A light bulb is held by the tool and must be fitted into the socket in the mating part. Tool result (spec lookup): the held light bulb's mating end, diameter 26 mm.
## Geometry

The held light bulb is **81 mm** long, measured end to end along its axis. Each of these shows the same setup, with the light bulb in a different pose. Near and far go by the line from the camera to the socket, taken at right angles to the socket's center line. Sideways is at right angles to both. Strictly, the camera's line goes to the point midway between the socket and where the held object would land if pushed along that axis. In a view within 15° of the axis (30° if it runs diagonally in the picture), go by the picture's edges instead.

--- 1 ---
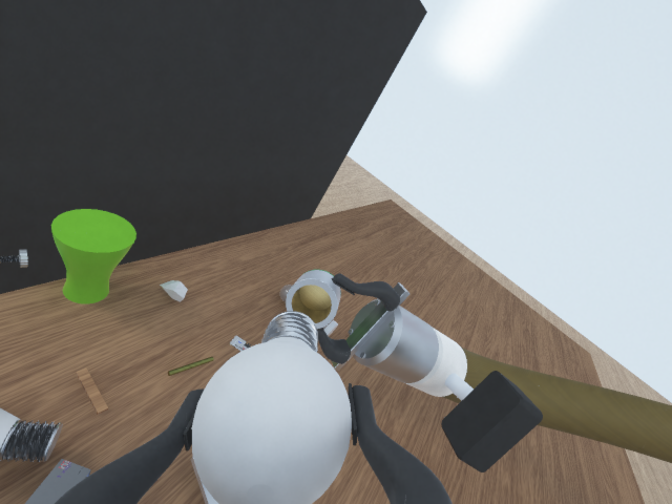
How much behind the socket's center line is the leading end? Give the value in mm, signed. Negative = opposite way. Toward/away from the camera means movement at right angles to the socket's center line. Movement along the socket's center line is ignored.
-3
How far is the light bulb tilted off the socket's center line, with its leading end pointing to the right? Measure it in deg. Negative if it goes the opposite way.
-9
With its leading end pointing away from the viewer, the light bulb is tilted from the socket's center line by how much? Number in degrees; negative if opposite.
-2
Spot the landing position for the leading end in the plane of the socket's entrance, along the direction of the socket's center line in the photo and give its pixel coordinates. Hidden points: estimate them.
(311, 299)

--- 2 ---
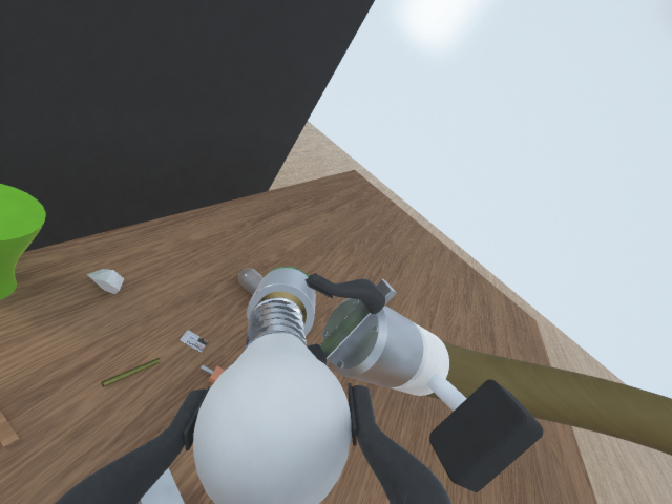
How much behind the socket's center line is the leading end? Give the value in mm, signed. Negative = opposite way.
-5
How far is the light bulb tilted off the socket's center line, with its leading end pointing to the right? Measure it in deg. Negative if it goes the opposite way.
-11
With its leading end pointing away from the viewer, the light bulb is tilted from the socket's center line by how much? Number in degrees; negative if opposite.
-9
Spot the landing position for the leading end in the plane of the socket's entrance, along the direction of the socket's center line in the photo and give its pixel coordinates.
(280, 306)

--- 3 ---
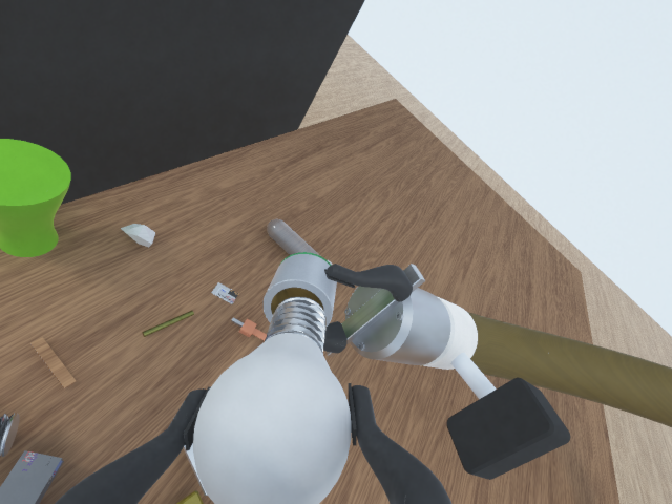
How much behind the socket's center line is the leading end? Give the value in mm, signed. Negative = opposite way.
-1
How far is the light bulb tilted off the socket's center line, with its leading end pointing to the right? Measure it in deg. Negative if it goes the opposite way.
-2
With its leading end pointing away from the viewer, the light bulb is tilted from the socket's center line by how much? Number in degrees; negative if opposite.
1
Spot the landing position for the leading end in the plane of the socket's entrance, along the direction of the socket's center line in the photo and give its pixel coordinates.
(302, 310)
